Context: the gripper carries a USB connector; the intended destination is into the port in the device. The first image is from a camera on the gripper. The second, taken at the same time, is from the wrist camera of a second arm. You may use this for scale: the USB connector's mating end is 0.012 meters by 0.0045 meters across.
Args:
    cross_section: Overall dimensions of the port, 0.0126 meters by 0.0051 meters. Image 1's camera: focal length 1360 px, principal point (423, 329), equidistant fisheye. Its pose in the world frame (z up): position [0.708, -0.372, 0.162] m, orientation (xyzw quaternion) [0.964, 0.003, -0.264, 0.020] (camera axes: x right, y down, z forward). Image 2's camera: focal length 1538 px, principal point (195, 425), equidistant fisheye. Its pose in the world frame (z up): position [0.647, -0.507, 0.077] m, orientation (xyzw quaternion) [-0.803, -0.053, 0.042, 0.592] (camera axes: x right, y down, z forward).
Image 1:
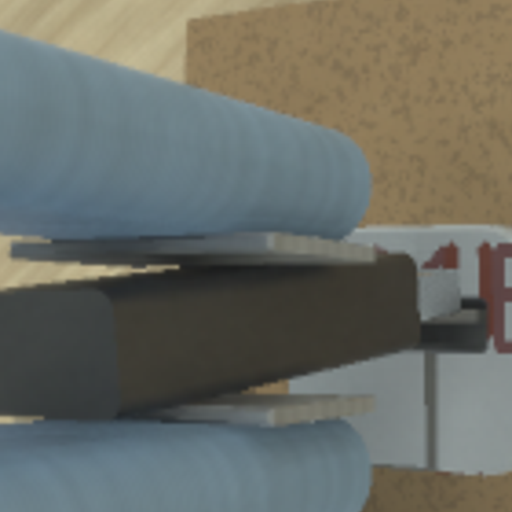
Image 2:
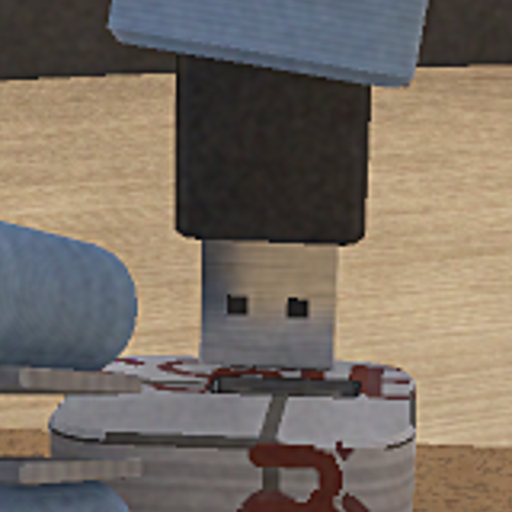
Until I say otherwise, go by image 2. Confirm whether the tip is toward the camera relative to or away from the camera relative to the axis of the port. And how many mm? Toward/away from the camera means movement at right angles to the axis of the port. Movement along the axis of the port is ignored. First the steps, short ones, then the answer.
Image 2: tip at (267, 360), port at (285, 386)
Image 1: tip at (409, 291), port at (432, 324)
Let g be the gap along the axis, d the offset away from image 2's camera, and s the offset to the right in image 2
s ≈ -1.6 mm
In image 2 it looks 2.3 mm out along the axis: 0.96 g + 0.27 d = 2.3
In image 1 it looks -3.6 mm across the axis (down is positive): -1.0 d - 0.01 s = -3.6
Solving: g = 1.4 mm, d = 3.6 mm
Answer: 3.6 mm away
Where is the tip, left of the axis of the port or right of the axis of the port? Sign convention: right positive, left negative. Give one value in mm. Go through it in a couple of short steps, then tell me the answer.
Tip at (267, 360), port at (285, 386)
Gap along the axis ≈ 1.4 mm
Pushed straight in, it lands at (267, 375)
Its miss has a component of 17.6 px left
Scale that way ≈ 11.28 px/mm
Offset = 17.6 / 11.28 = 1.6 mm
Answer: -1.6
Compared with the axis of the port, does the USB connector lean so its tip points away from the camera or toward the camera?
away
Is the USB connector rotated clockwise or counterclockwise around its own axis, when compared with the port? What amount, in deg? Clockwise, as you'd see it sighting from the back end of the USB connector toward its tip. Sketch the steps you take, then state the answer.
Across its tip, its midline runs from (201, 357) to (334, 364)
Matched to the port, that would run from (201, 356) to (334, 364)
So it's rolled about 1° counterclockwise
Answer: 1° counterclockwise
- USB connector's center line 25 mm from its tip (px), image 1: (268, 315)
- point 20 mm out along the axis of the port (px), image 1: (321, 332)
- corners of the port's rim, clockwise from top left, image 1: (380, 299), (486, 300), (486, 351), (380, 348)
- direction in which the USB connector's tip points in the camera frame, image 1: [0.49, -0.11, 0.87]
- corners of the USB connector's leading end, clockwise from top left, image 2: (204, 349), (335, 356), (334, 372), (198, 365)
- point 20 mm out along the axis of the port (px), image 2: (287, 159)
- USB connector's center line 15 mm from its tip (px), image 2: (272, 196)
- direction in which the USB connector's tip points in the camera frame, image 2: [-0.01, 0.93, 0.36]
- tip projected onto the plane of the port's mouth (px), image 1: (416, 291)
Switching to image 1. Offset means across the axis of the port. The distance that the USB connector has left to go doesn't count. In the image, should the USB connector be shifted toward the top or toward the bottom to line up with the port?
Toward the bottom
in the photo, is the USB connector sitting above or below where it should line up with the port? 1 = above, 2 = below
1
